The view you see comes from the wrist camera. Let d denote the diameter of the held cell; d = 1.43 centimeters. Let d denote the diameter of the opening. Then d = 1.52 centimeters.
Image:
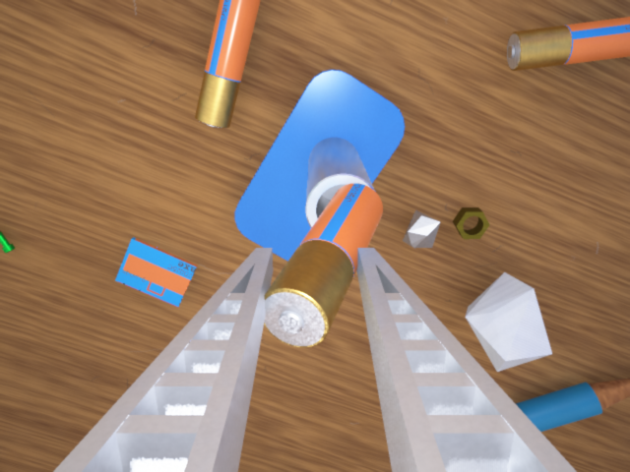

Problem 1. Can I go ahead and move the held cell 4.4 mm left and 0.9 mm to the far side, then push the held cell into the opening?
Not yet. Swing the held cell's rear end 21 degrees right and 5 degrees to the near side, pivoting on its leading end. Then make that move, and guide it straight in.
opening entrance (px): (342, 210)
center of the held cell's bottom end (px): (357, 206)
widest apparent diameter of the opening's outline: 53 px
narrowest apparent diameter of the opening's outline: 50 px
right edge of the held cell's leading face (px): (382, 204)
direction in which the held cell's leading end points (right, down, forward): [0.32, -0.49, 0.81]
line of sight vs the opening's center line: 18 degrees
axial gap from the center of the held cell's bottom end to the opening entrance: 2.5 mm
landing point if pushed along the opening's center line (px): (357, 203)
